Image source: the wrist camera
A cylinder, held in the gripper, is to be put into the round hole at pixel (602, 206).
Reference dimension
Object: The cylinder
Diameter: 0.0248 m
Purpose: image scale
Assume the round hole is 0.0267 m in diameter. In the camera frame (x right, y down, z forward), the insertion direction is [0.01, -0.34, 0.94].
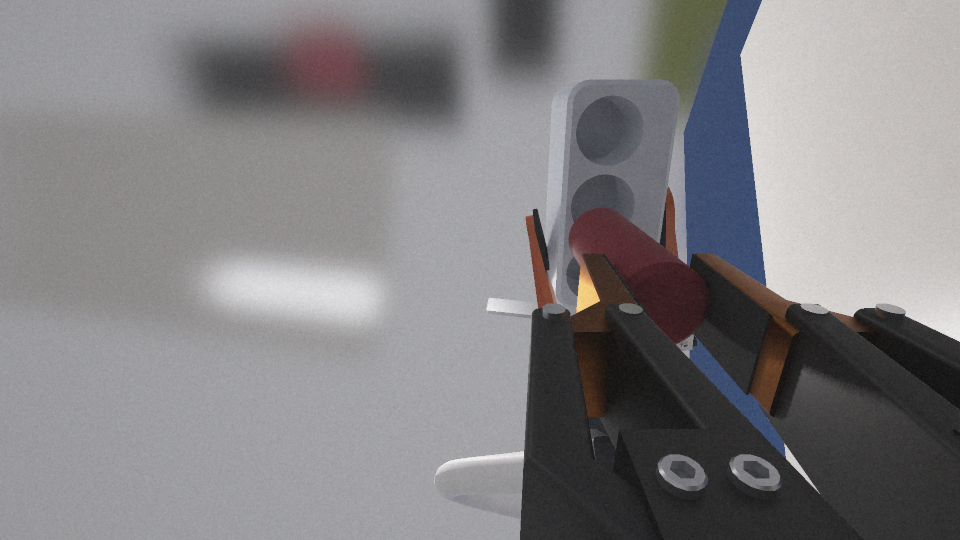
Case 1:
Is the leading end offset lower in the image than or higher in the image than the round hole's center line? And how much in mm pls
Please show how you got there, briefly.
Leading end at [598, 236], round hole at [602, 206]
Gap along the axis ≈ 10.2 mm
Pushed straight in, it lands at [592, 230]
Its miss has a component of 23.8 px down in the image
Scale that way ≈ 2.32 px/mm
Offset = 23.8 / 2.32 = 10.3 mm
So: Lower, 10.3 mm
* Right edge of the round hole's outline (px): [634, 206]
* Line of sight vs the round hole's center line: 18°
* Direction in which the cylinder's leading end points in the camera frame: [0.01, -0.34, 0.94]
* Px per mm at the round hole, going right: 2.4
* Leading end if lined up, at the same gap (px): [609, 211]
